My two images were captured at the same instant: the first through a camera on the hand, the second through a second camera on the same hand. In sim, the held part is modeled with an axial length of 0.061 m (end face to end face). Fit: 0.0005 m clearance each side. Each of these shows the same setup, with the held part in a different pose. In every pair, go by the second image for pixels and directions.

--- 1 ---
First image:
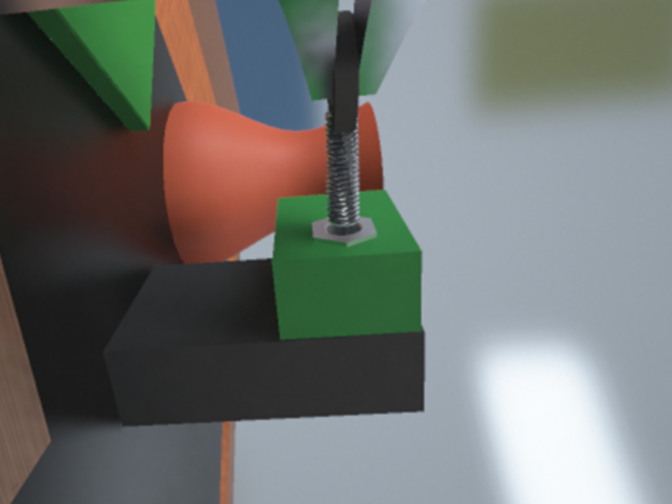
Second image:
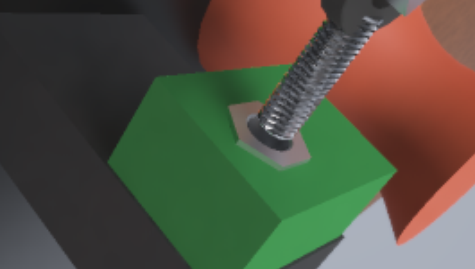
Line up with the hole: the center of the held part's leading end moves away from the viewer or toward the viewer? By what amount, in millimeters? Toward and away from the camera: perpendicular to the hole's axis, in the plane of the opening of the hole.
0.2 mm away
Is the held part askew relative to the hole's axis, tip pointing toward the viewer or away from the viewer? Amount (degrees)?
1.8° away
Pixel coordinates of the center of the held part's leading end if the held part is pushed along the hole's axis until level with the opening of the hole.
(270, 132)
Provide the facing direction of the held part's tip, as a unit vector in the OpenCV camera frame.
[-0.54, 0.69, 0.49]

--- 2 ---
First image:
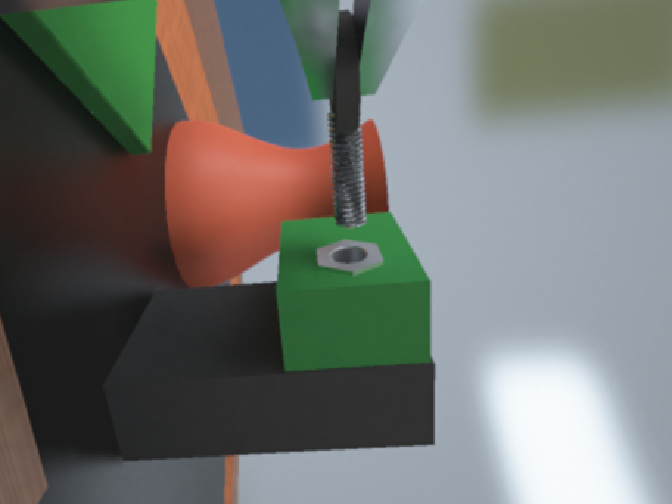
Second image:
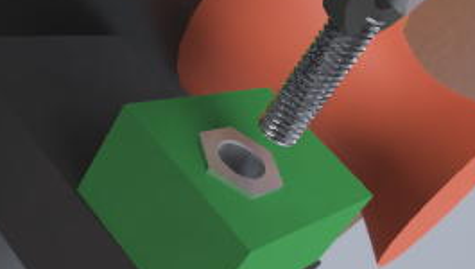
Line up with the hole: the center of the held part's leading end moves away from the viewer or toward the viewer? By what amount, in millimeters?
2.8 mm toward
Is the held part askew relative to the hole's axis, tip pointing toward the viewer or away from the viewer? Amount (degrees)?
0.0°
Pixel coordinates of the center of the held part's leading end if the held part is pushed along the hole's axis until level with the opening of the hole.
(255, 161)
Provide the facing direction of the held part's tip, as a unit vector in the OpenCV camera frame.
[-0.53, 0.72, 0.44]

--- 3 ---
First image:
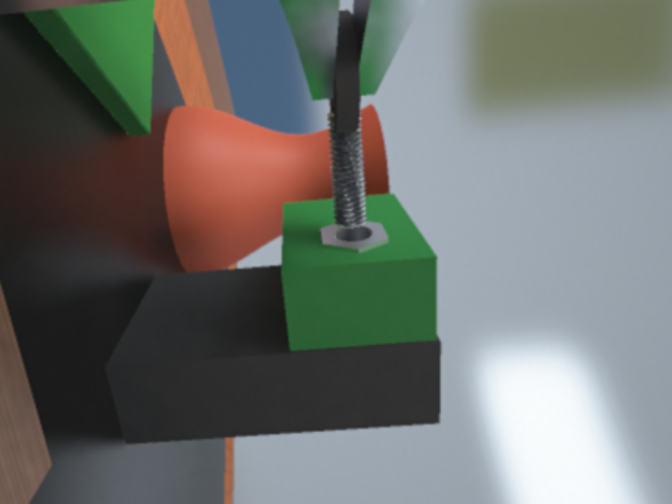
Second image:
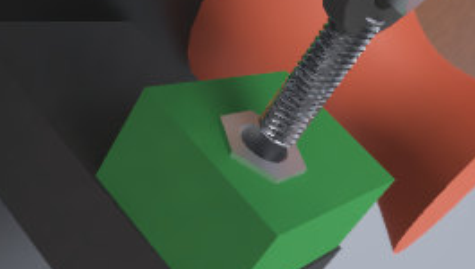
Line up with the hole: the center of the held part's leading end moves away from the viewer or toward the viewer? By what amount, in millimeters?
3.0 mm toward
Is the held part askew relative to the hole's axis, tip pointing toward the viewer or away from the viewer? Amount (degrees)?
0.6° toward
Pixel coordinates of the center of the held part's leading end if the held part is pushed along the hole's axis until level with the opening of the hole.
(271, 139)
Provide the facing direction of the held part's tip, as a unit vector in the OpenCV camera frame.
[-0.54, 0.72, 0.44]

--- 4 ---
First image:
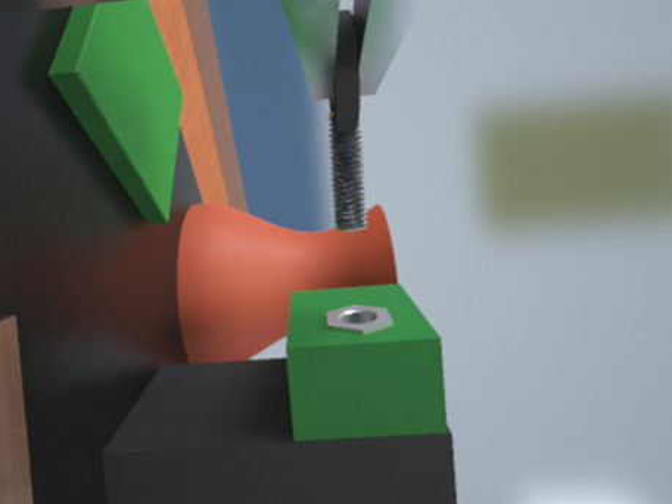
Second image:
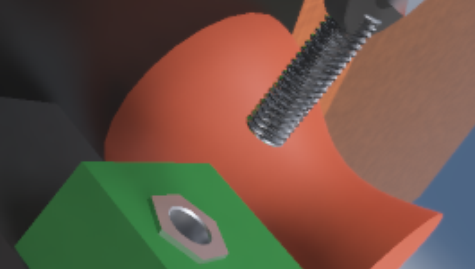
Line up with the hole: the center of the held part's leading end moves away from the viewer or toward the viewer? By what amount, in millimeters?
2.5 mm away
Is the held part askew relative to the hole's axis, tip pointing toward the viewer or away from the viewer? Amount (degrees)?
7.1° away
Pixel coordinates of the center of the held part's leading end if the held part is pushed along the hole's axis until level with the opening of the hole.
(183, 225)
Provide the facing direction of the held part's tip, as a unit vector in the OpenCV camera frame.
[-0.59, 0.73, 0.35]

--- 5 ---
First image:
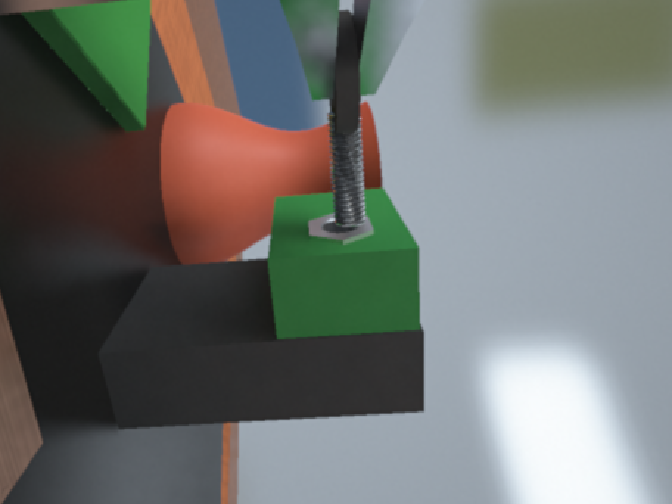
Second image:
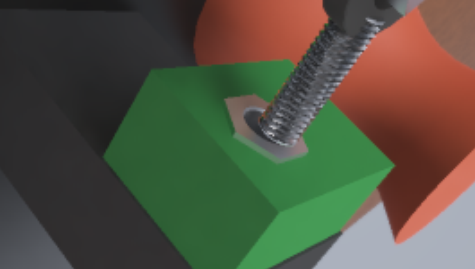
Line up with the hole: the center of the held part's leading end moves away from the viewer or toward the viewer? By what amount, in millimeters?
1.6 mm away
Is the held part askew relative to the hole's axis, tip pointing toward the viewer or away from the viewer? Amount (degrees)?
0.0°
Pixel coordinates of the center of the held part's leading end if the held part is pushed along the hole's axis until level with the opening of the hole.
(275, 135)
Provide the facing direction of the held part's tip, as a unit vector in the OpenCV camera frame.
[-0.53, 0.72, 0.45]

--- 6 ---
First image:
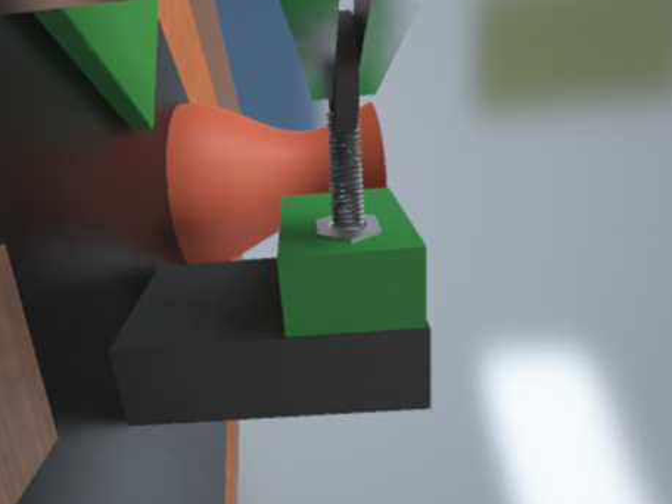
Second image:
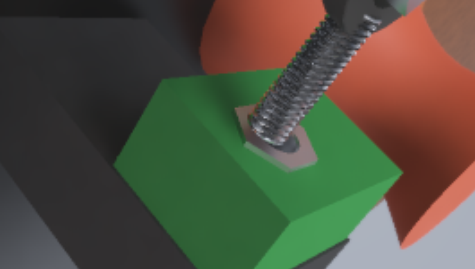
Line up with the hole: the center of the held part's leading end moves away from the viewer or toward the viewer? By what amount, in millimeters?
5.1 mm away
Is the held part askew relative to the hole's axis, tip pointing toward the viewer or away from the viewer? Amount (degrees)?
4.2° toward
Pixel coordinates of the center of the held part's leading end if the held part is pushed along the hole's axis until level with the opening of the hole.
(260, 136)
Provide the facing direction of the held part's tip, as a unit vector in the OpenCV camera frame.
[-0.59, 0.71, 0.38]
